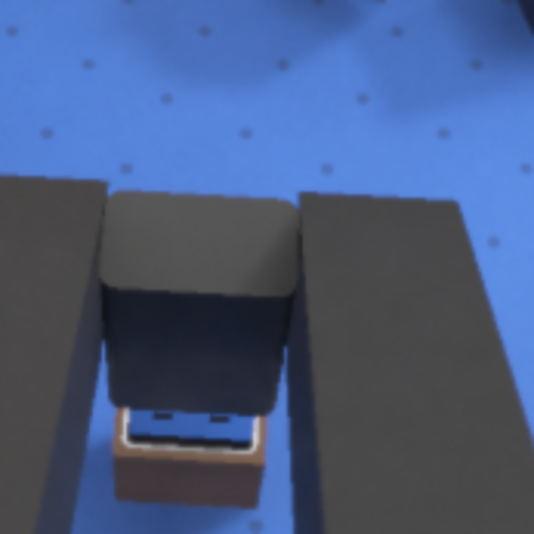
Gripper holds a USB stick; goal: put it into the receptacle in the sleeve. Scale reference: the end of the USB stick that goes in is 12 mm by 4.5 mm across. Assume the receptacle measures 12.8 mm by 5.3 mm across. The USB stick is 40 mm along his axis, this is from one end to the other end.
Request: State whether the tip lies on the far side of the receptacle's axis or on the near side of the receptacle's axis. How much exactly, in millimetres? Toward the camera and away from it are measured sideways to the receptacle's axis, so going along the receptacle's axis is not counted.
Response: 1.8 mm to the near side
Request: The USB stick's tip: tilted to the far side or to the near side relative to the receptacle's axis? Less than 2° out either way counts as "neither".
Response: neither
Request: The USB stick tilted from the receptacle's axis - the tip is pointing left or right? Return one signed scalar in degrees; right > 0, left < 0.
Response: 0
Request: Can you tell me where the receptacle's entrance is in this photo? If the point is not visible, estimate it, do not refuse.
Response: (190, 422)
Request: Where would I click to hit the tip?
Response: (191, 415)
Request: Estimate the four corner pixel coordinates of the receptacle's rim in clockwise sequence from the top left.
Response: (129, 393), (255, 400), (253, 451), (125, 443)
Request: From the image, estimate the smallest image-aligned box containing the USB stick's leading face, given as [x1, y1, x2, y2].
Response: [128, 389, 254, 441]
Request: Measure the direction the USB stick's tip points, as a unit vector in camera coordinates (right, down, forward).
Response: [-0.02, 0.49, 0.87]
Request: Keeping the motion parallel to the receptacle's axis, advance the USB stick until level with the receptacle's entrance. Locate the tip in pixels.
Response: (190, 439)
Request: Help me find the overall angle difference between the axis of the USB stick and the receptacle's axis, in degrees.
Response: 0
